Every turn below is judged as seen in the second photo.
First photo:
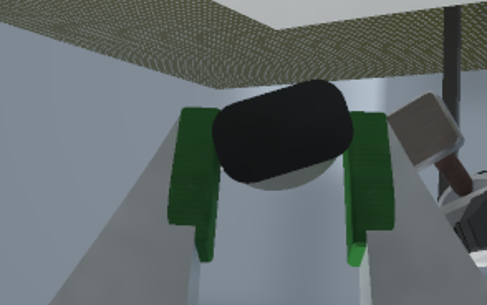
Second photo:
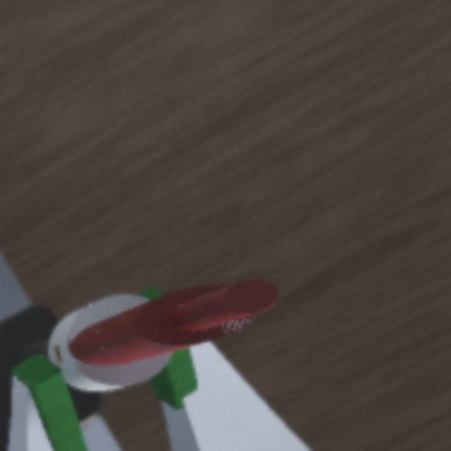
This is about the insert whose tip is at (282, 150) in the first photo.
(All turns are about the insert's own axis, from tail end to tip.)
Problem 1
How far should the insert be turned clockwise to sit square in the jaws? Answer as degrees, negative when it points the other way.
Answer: -18
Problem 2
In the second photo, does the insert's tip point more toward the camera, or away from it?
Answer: toward
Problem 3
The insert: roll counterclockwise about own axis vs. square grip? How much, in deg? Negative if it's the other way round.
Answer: -18
